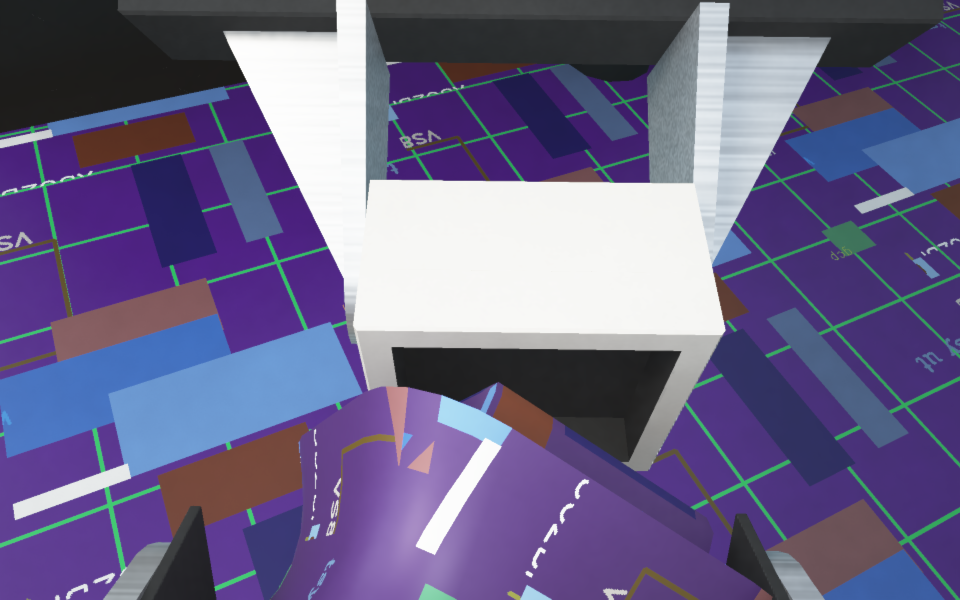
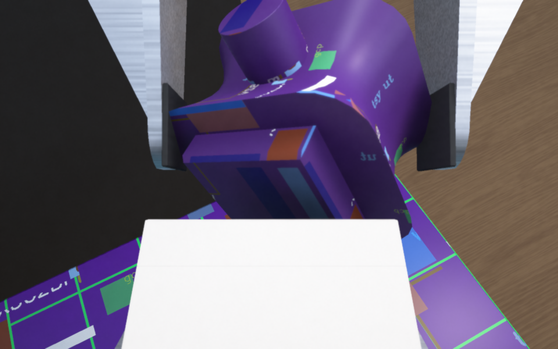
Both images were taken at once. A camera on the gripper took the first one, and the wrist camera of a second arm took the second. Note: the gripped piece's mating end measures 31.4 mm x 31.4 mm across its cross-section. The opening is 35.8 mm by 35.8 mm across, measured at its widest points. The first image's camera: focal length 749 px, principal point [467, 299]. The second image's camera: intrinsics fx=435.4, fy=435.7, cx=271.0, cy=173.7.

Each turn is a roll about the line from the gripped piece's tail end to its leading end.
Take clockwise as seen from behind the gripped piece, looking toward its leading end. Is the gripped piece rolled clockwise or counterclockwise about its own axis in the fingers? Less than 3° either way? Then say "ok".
Clockwise
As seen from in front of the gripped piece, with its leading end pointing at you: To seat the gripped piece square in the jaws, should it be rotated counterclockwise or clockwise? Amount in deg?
Clockwise, 28.4°
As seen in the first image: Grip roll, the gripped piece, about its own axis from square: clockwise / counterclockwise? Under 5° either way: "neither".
Clockwise
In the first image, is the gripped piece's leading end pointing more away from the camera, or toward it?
Away
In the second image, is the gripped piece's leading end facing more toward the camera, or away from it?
Toward
